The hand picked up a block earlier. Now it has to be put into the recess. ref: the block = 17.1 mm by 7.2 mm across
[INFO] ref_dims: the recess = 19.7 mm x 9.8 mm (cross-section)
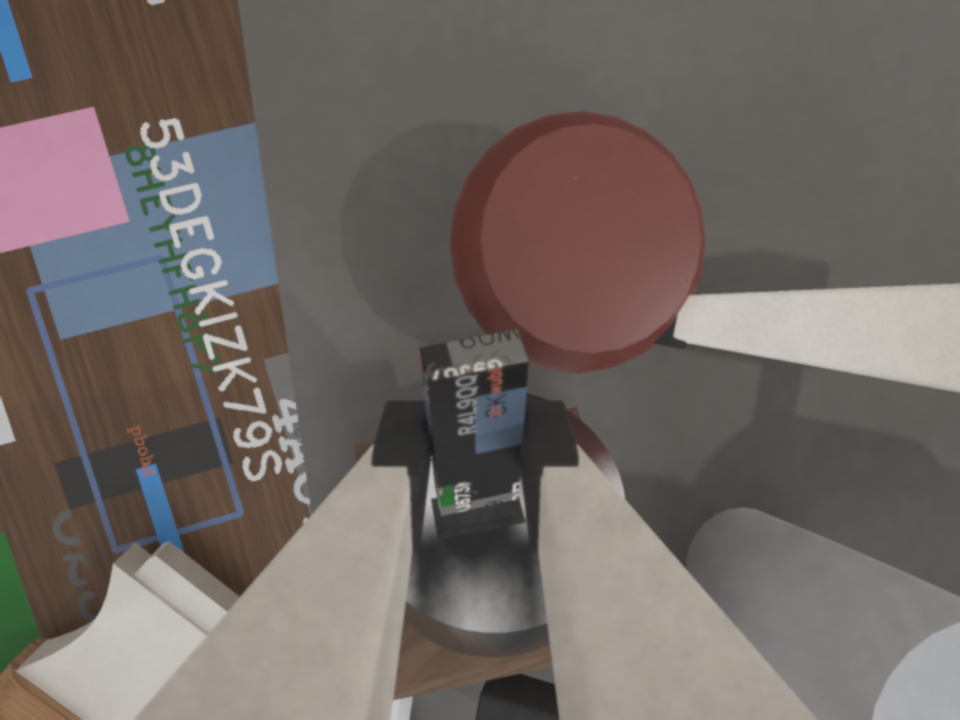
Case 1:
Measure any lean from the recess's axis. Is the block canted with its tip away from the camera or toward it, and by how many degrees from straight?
Tip toward the camera, 2°
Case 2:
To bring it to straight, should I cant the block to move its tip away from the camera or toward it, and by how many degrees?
Tip away from the camera, 2°
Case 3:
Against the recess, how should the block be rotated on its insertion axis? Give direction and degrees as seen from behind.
Clockwise 2°
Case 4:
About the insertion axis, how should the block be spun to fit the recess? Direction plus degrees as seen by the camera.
CW 2°
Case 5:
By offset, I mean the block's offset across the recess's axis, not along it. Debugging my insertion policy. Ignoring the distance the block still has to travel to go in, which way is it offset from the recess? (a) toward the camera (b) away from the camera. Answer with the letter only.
b
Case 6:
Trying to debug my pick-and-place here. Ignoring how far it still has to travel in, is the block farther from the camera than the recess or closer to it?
Farther
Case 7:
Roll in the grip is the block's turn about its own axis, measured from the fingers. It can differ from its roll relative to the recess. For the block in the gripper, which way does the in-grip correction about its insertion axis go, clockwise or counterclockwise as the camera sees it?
clockwise
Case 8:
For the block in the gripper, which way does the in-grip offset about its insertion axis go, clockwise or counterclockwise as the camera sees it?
counterclockwise
